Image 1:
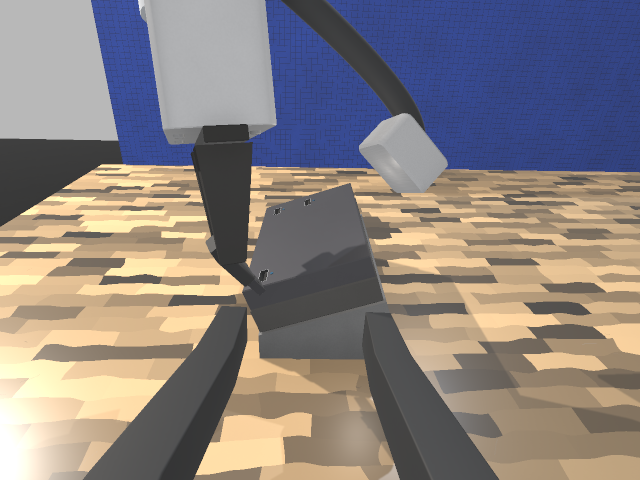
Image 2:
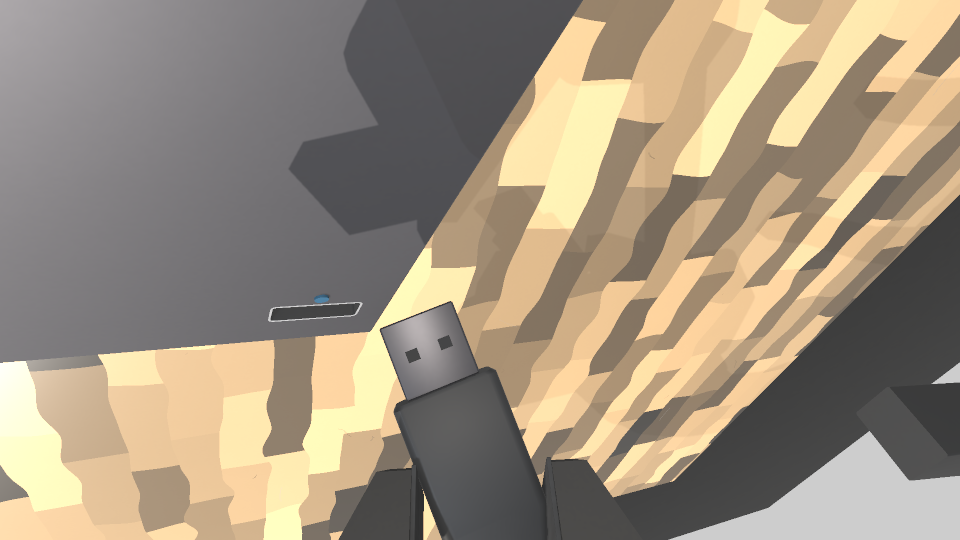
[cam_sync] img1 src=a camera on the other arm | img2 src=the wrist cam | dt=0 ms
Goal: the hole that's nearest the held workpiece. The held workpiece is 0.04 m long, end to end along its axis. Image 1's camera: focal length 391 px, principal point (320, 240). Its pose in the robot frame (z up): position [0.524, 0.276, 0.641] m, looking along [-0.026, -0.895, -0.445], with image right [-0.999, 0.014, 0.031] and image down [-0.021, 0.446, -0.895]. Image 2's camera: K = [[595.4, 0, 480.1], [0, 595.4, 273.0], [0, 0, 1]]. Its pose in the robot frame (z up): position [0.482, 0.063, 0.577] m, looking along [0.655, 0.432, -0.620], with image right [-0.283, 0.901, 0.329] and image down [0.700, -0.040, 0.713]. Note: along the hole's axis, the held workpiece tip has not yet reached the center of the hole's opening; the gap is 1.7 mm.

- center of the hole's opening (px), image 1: (263, 275)
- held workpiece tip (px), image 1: (259, 287)
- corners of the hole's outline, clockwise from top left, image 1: (260, 271), (268, 269), (266, 280), (257, 282)
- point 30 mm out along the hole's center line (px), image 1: (243, 231)
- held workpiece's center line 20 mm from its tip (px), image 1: (236, 266)
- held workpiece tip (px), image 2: (415, 314)
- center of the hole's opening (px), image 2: (315, 311)
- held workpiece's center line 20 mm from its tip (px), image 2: (461, 434)
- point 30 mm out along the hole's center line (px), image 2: (342, 526)
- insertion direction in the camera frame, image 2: [-0.22, -0.90, 0.37]
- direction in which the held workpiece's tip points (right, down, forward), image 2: [-0.37, -0.93, 0.04]
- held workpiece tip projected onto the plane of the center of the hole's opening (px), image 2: (413, 304)
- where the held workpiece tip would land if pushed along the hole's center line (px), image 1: (260, 290)

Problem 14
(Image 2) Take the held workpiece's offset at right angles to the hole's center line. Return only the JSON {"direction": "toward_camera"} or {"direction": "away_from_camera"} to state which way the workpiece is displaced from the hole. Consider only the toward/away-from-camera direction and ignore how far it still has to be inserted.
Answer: {"direction": "away_from_camera"}

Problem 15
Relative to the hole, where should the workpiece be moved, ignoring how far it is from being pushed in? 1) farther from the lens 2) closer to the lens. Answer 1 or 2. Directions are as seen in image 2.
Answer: 2

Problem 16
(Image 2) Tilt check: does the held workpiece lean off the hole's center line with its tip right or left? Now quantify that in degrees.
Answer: 12 degrees left

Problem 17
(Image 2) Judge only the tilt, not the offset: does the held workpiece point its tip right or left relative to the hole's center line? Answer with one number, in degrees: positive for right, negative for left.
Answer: -12

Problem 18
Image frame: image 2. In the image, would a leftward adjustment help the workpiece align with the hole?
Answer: Yes

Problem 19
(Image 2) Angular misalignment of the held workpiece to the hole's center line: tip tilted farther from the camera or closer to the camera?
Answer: closer

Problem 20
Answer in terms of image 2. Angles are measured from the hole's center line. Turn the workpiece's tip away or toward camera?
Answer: away

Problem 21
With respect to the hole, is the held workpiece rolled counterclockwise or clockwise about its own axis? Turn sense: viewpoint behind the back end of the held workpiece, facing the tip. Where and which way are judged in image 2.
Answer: counterclockwise

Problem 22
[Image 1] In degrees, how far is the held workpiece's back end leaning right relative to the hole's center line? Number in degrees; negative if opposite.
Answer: -18

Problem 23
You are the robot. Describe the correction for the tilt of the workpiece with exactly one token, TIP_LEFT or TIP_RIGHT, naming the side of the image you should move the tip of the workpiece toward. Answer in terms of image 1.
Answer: TIP_LEFT
